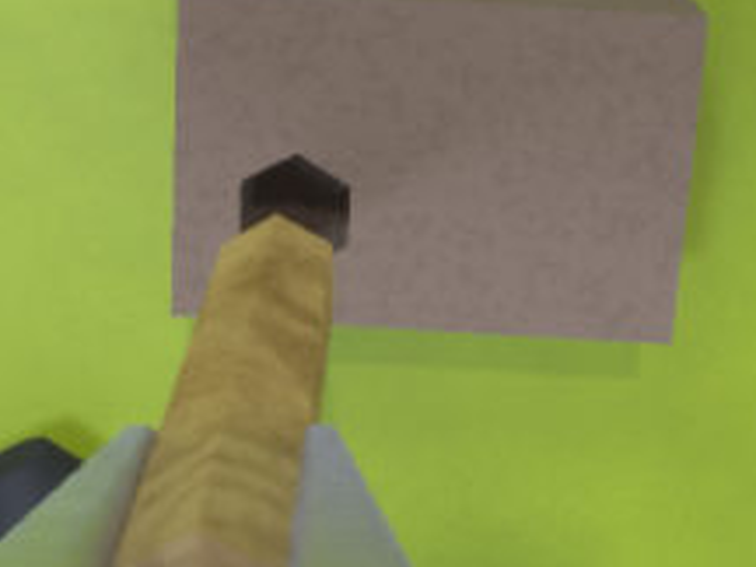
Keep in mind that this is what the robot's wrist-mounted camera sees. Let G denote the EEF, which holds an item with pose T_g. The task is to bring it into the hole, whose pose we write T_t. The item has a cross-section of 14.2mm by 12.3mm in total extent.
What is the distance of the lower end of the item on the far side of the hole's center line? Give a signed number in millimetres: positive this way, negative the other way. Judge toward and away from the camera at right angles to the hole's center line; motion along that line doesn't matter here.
-3
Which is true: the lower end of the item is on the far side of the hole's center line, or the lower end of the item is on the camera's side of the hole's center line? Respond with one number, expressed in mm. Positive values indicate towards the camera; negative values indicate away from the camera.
3
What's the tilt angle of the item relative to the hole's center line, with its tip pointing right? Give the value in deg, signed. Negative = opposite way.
0
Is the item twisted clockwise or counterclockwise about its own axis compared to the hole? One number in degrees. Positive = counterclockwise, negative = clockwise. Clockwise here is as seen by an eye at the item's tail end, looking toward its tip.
4
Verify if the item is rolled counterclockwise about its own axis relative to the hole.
yes
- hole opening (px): [294, 214]
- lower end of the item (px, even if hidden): [278, 273]
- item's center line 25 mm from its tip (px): [259, 356]
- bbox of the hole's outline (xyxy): [239, 156, 350, 270]
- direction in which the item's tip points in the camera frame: [0.00, -0.30, 0.95]
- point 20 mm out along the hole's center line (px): [283, 263]
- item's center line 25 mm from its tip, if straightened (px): [259, 356]
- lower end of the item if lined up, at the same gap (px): [275, 300]
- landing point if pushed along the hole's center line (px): [297, 190]
